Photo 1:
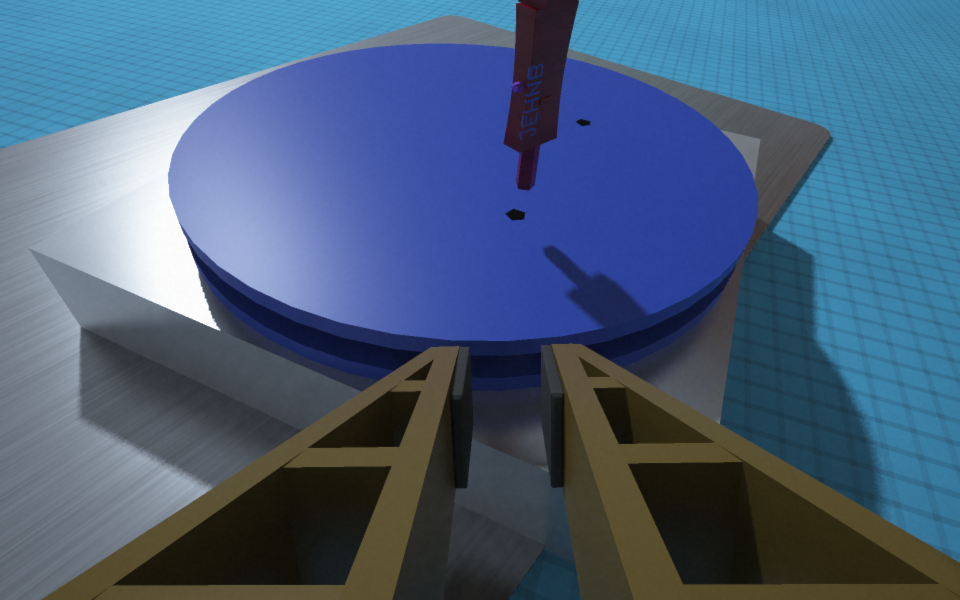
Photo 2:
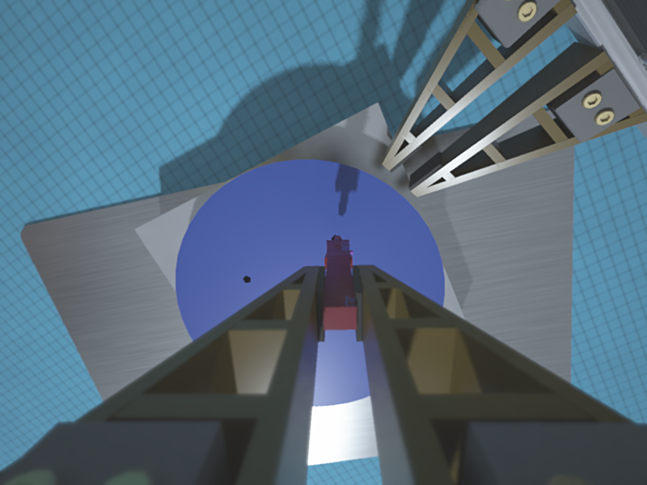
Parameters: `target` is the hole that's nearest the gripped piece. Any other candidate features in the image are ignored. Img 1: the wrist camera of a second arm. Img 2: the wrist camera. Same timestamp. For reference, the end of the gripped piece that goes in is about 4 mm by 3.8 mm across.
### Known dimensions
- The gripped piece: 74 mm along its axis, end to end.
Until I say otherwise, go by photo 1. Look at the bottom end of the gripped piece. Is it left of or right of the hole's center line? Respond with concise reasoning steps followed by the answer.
Tip at (524, 185), hole at (515, 214)
Gap along the axis ≈ 9.2 mm
Pushed straight in, it lands at (520, 222)
Its miss has a component of 5.0 px right
Scale that way ≈ 4.48 px/mm
Offset = 5.0 / 4.48 = 1.1 mm
=> Right
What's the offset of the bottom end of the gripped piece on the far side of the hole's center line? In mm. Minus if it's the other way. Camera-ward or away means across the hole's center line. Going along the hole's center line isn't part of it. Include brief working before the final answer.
Photo 1: tip at (524, 185), hole at (515, 214)
Photo 2: tip at (337, 238), hole at (335, 239)
Let g be the gap along the axis, d the offset away from photo 1's camera, and s the offset to the right in photo 1
s ≈ 1.1 mm
In photo 1 it looks 6.2 mm out along the axis: 0.83 g + 0.56 d = 6.2
In photo 2 it looks 1.1 mm across the axis (right is positive): -0.73 d - 0.68 s = 1.1
Solving: g = 9.2 mm, d = -2.5 mm
=> -2.5
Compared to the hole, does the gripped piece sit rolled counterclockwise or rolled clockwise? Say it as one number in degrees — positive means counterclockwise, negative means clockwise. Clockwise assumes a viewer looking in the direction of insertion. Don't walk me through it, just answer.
-24
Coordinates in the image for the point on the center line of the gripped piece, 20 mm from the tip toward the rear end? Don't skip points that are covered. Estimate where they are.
(536, 91)
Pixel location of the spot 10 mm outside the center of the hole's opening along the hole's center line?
(520, 175)
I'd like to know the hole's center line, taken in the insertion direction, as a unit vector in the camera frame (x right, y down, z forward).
[-0.05, 0.73, 0.69]
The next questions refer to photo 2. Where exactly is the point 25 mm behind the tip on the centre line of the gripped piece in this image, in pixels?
(338, 255)
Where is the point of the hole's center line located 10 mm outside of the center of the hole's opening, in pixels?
(335, 244)
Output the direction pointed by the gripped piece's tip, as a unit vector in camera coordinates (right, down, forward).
[0.04, -0.27, 0.96]
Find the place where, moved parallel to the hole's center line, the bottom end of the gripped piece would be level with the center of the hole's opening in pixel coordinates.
(337, 234)
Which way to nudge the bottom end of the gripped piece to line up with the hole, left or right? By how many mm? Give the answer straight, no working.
1.1 mm left
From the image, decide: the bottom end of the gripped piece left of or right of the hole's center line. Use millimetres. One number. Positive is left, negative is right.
-1.1
